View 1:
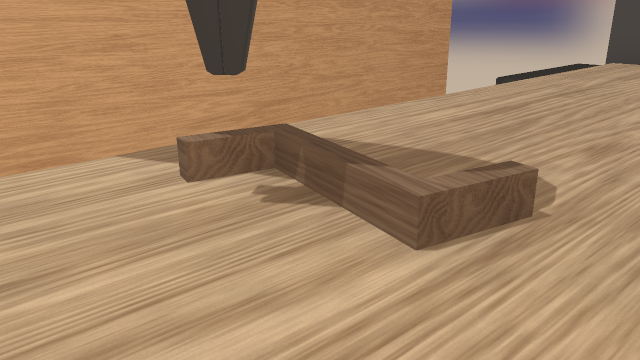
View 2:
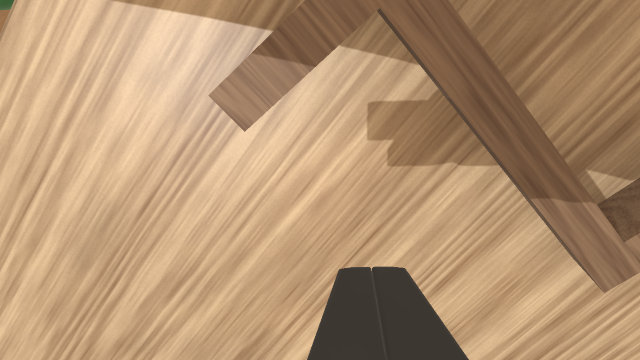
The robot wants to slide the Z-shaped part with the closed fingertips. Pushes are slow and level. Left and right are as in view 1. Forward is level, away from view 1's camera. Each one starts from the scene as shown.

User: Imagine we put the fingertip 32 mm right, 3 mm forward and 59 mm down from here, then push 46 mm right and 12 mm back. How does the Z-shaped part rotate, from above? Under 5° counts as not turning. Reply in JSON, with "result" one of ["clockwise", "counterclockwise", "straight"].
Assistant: {"result": "counterclockwise"}

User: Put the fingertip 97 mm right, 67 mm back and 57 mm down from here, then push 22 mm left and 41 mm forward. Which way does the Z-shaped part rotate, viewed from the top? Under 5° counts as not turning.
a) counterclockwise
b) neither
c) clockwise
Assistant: b

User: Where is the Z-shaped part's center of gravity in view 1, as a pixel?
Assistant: [336, 172]
